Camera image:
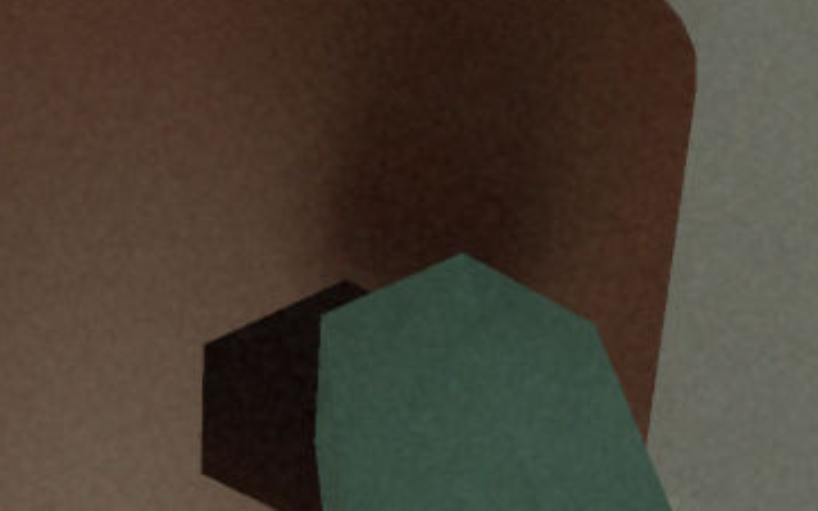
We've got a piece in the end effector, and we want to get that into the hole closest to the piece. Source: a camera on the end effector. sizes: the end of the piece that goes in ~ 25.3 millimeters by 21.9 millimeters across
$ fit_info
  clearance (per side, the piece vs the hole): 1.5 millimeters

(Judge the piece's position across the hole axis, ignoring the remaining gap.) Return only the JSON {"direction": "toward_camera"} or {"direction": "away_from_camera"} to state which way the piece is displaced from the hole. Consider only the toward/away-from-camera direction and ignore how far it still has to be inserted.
{"direction": "toward_camera"}
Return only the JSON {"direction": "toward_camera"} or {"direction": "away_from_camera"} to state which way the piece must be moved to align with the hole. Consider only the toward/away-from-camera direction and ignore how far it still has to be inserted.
{"direction": "away_from_camera"}
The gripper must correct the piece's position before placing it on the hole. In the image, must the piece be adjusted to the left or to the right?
To the left
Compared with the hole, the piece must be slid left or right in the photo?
Left
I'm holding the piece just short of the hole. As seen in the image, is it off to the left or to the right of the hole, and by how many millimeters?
To the right, 10.1 mm
